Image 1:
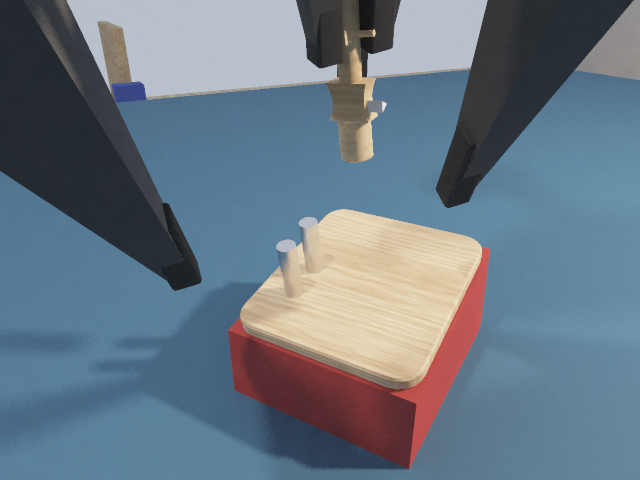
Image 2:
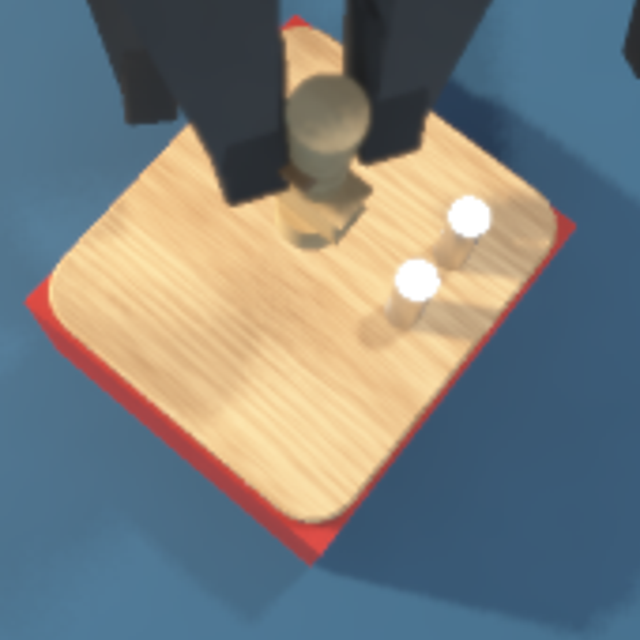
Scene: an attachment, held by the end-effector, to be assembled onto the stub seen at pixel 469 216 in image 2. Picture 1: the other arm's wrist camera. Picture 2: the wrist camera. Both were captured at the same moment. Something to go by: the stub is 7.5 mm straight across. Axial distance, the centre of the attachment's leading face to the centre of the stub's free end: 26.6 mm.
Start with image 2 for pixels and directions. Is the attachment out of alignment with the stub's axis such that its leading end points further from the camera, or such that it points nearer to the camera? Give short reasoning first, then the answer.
Leading end at (310, 215)
50 mm back along its center line: (324, 131)
If it were straight, that would be at (327, 86)
The difference has a component of 42.6 px nearer to the camera
At about 7.38 px/mm, that's 42.6 / 7.38 = 5.8 mm
Its back end leans asin(5.8 / 50) = 7° that way, so its leading end points further from the camera
Answer: further

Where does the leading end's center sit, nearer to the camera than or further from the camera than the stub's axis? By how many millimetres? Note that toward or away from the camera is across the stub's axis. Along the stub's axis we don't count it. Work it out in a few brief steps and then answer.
Image 2: leading end at (310, 215), stub at (469, 216)
Image 1: leading end at (357, 156), stub at (286, 245)
Let g be the gap along the axis, d the offset away from image 2's camera, and s the offset to the right in image 2
s ≈ -26.4 mm
In image 2 it looks -11.7 mm out along the axis: 0.36 g + 0.92 d + 0.15 s = -11.7
In image 1 it looks 26.9 mm out along the axis: 0.8 g - 0.57 d + 0.19 s = 26.9
Solving: g = 26.5 mm, d = -18.8 mm
Answer: 18.8 mm nearer

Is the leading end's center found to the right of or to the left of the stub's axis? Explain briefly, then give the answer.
Leading end at (310, 215), stub at (469, 216)
Gap along the axis ≈ 26.6 mm
Pushed straight on, it lands at (304, 262)
Its miss has a component of 142.4 px to the left
Scale that way ≈ 5.39 px/mm
Offset = 142.4 / 5.39 = 26.4 mm
Answer: left
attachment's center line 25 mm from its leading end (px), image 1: (351, 86)
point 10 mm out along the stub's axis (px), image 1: (281, 223)
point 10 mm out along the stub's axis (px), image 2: (478, 198)
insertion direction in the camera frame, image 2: [-0.05, 0.34, 0.94]
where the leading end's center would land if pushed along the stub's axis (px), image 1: (361, 217)
